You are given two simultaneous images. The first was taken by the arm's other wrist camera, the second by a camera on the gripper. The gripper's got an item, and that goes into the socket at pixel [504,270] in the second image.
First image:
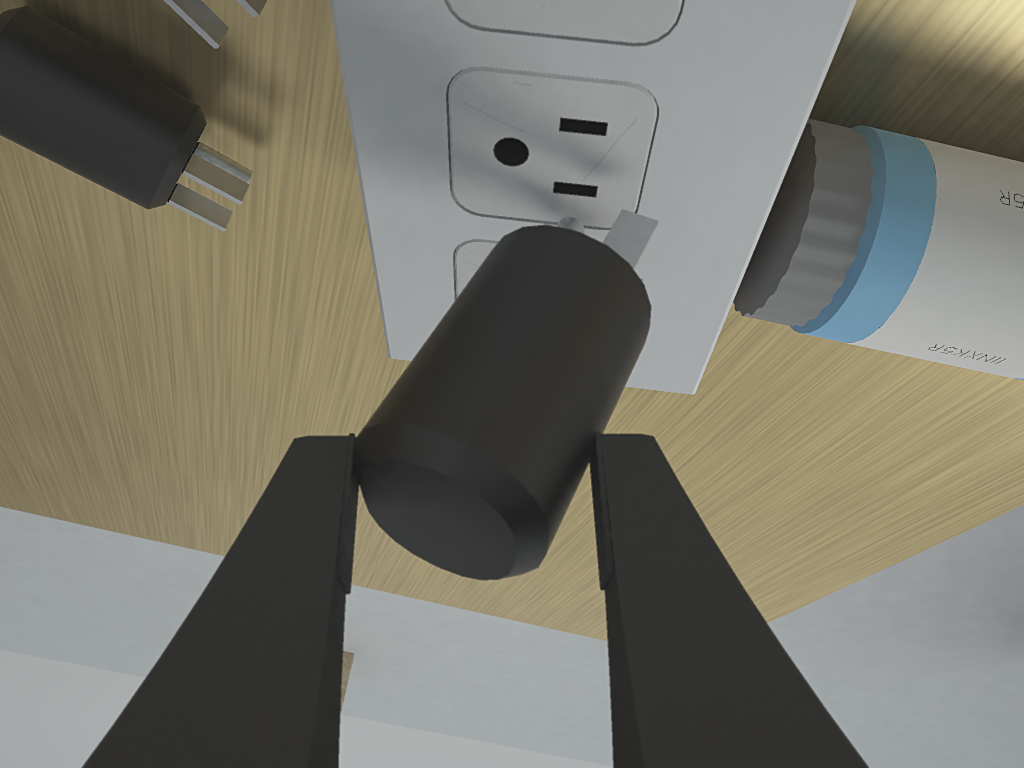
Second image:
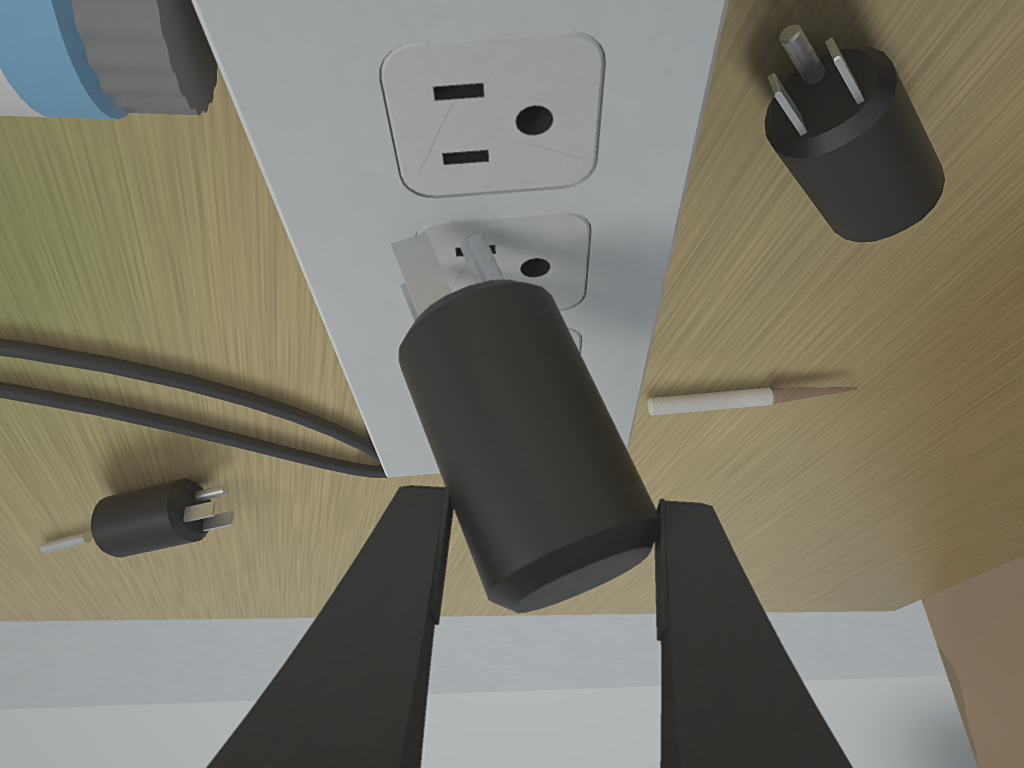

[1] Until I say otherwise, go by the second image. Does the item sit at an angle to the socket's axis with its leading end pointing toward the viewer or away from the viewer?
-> toward
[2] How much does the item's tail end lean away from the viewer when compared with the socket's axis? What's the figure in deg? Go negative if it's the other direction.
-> 6
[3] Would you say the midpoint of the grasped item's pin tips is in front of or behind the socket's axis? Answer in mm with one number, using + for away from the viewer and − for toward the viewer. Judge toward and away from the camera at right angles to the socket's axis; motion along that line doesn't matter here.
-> -11.9
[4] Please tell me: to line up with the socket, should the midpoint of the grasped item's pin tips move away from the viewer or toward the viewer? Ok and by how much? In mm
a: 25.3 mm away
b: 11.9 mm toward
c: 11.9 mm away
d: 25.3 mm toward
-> c
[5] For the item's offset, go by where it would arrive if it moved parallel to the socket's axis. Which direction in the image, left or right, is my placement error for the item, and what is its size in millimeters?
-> Left, 11.4 mm
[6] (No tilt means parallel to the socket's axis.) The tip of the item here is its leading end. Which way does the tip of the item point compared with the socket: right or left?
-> Left
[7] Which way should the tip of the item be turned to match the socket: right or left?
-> Right
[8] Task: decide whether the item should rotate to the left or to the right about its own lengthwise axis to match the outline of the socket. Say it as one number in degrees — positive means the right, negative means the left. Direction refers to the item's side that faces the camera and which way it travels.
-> 0
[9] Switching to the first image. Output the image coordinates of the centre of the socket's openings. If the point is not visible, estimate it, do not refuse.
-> (547, 156)
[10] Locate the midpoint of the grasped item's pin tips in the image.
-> (604, 237)
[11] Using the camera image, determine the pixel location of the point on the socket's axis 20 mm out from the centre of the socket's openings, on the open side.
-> (534, 246)
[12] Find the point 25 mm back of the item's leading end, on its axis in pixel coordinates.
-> (548, 332)
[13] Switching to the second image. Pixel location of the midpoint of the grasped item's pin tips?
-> (440, 251)
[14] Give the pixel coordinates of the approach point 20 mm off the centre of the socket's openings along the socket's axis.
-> (512, 358)
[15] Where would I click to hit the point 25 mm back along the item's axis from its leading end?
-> (492, 371)
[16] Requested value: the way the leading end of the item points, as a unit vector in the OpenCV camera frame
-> [-0.37, -0.84, 0.39]
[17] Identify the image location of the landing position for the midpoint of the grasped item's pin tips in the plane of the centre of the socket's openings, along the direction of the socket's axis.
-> (439, 232)
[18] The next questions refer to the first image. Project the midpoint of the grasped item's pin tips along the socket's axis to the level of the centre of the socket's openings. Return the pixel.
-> (606, 218)
